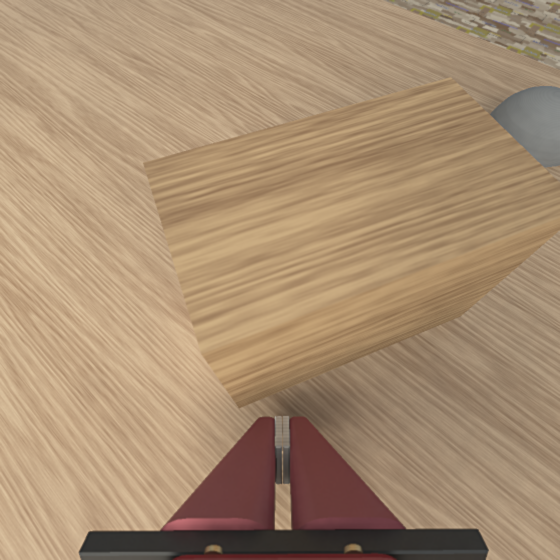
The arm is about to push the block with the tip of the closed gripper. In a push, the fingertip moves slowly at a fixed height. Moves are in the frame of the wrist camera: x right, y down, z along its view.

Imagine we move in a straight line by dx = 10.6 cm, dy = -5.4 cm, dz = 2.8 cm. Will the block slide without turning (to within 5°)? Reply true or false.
true
